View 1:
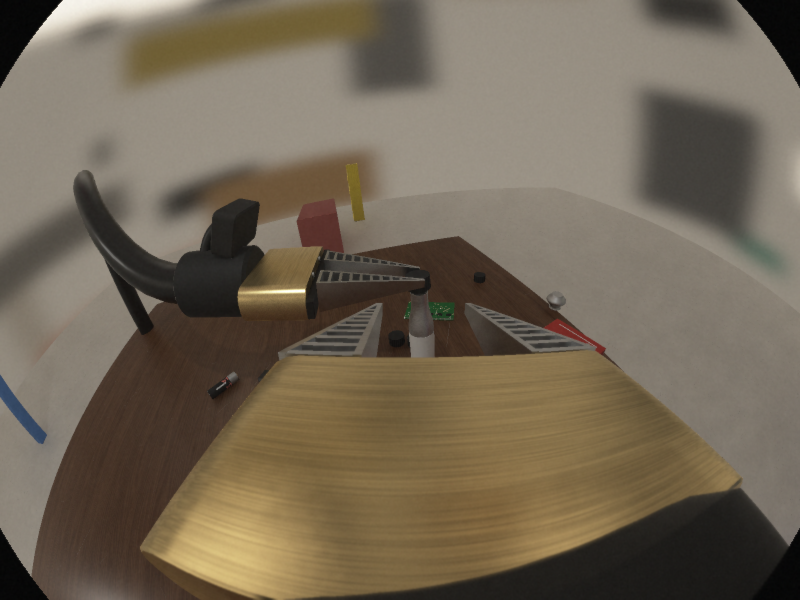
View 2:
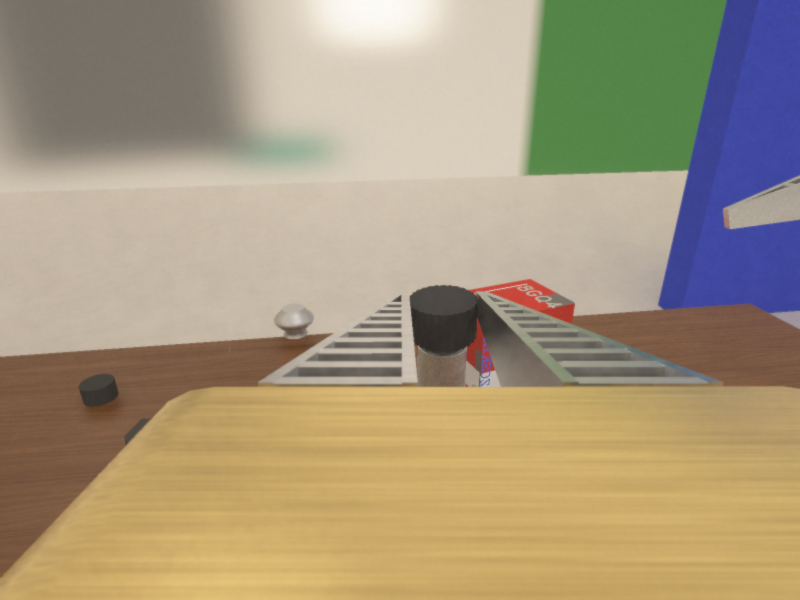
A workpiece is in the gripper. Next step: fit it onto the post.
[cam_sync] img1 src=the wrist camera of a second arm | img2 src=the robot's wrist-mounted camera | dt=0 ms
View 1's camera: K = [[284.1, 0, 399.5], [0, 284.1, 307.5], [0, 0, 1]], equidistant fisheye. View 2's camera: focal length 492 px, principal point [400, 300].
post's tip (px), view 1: [418, 291]
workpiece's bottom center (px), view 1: [418, 287]
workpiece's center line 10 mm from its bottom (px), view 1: [417, 277]
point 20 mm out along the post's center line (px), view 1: [417, 271]
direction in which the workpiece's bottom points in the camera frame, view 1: [0.14, 0.85, 0.51]
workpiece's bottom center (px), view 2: [442, 334]
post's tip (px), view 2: [442, 344]
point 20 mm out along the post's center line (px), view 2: [444, 288]
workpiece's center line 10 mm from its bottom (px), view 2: [442, 307]
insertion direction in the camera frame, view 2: [0.01, 0.91, 0.40]
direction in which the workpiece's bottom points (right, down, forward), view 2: [0.04, 0.90, 0.44]
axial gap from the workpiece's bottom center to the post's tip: 4 mm
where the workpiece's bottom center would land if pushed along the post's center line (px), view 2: [442, 343]
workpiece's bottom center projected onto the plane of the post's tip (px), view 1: [419, 291]

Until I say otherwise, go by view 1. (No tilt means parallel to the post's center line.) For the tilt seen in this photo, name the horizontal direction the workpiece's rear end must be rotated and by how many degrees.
Right, 3°

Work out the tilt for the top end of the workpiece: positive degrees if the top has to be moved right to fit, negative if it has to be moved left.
+3°

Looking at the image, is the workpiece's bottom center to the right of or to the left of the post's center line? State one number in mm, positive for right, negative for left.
0

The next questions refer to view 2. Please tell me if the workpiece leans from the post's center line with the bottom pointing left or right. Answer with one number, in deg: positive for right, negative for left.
2
